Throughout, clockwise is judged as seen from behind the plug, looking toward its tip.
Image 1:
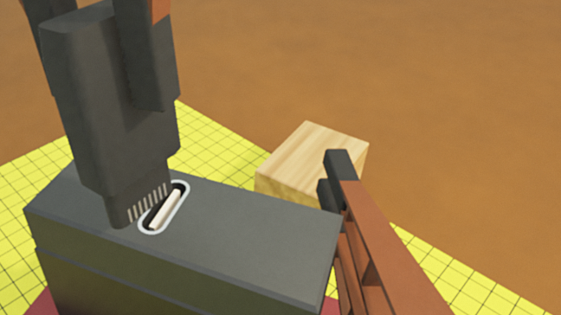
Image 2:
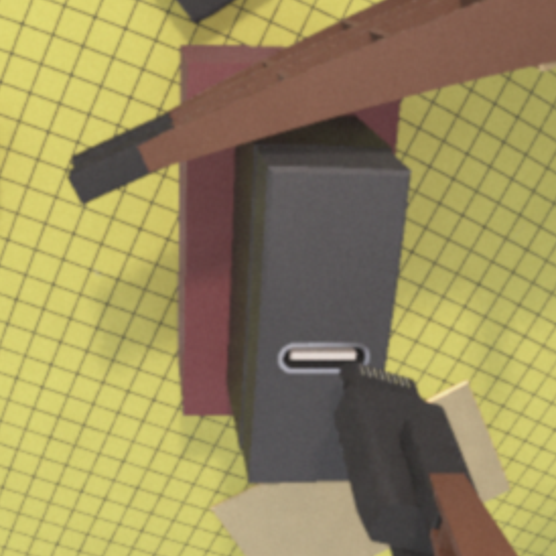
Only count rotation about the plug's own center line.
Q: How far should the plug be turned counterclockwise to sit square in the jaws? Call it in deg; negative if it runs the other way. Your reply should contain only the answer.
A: 17

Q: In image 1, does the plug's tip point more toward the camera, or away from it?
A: away
